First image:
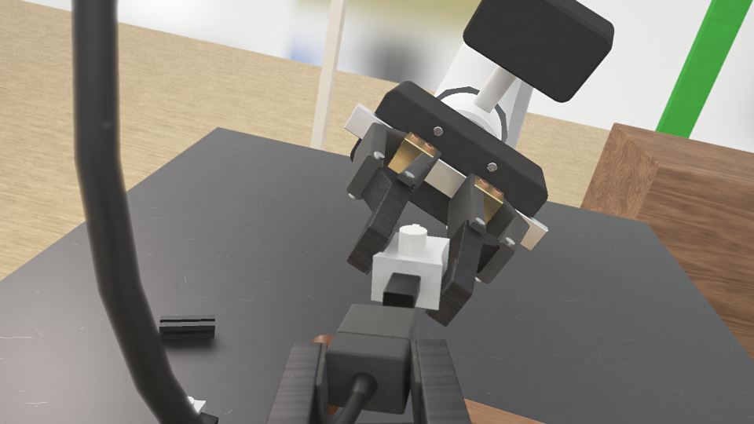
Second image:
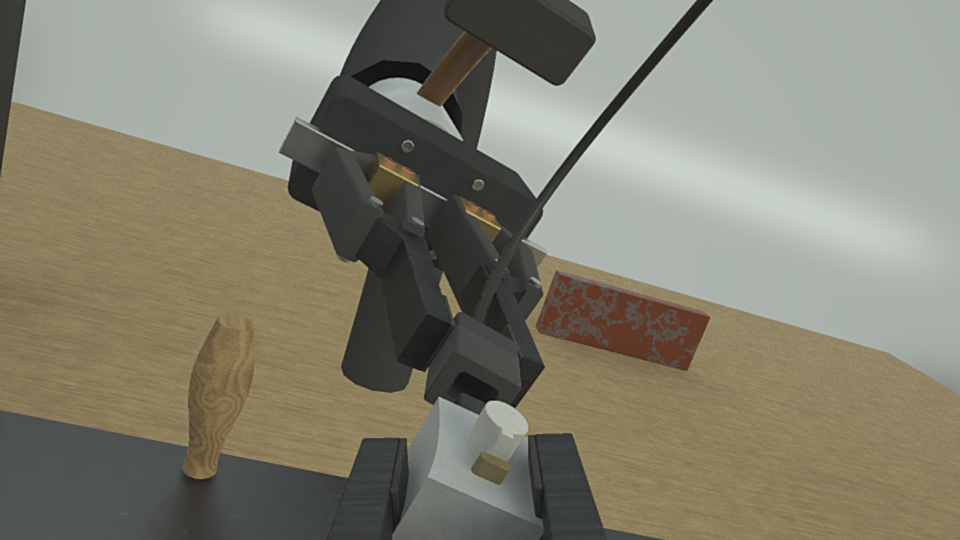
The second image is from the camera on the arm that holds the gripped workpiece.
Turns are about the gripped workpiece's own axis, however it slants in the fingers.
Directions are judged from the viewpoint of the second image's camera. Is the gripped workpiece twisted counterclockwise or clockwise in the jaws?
clockwise

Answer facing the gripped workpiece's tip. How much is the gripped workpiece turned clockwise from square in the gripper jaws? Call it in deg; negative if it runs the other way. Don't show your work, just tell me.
-29

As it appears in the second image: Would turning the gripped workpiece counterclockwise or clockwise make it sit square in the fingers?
counterclockwise

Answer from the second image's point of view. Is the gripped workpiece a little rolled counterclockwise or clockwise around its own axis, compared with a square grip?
clockwise
